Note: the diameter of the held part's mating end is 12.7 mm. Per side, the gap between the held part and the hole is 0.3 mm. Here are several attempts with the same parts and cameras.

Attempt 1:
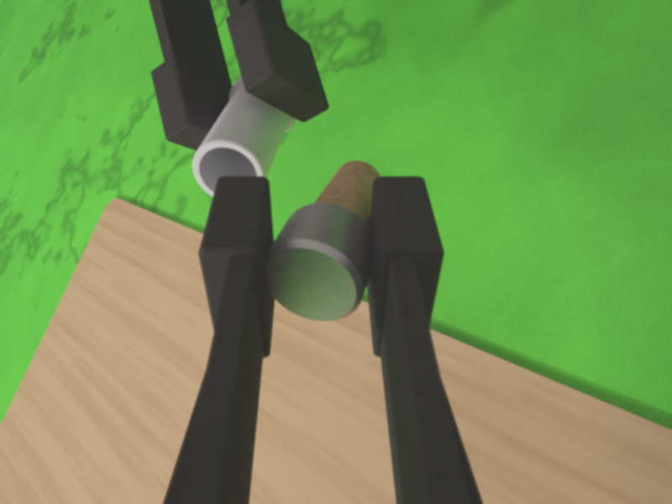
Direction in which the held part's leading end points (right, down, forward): [0.27, -0.59, 0.76]

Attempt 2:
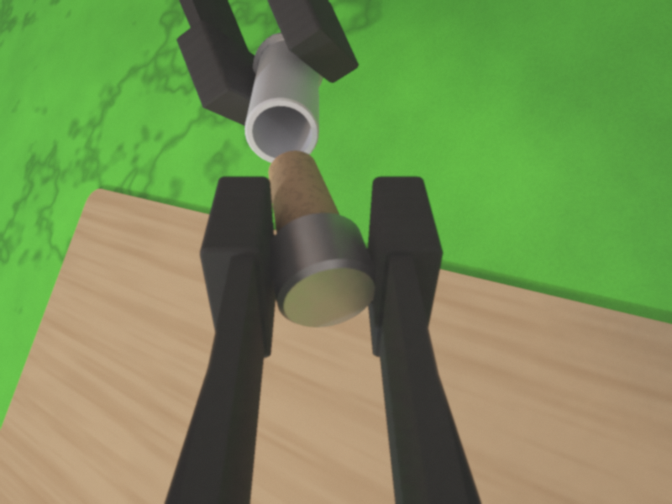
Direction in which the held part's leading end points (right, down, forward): [-0.23, -0.72, 0.66]
